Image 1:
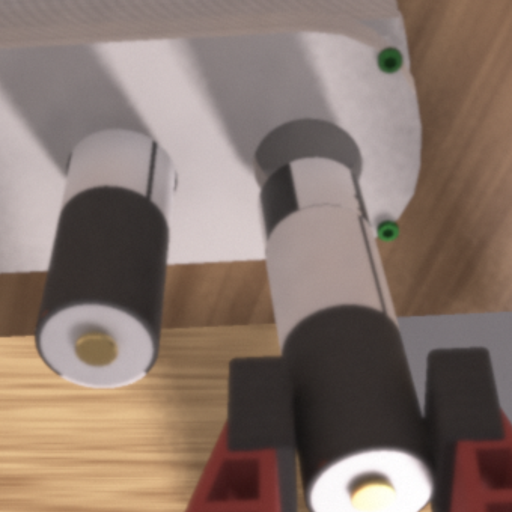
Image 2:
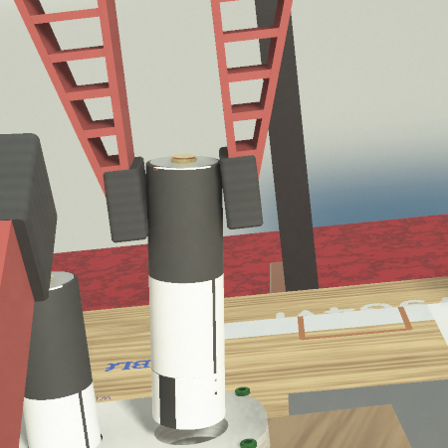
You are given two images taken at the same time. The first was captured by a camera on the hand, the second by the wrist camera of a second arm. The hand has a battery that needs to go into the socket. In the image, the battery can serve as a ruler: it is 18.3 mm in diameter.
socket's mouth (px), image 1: (307,166)
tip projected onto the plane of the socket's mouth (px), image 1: (308,183)
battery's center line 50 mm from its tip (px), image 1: (354,410)
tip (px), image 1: (309,201)
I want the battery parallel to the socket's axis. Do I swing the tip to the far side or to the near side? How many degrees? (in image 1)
far side, 1°
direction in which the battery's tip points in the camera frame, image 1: [-0.12, -0.74, 0.67]
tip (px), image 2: (188,415)
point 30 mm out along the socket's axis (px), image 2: (177,317)
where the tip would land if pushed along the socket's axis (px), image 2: (191,434)
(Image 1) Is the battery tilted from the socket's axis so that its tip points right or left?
left
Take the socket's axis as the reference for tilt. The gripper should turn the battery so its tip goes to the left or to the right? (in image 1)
So the tip goes to the right.
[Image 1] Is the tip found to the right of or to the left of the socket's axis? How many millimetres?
right, 0.1 mm
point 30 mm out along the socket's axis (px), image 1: (312,277)
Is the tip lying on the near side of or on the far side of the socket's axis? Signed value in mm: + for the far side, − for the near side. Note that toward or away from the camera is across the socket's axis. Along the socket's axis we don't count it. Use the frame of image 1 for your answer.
3.5
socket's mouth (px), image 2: (191,428)
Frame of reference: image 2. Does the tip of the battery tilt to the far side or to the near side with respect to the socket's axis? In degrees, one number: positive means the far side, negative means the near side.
1
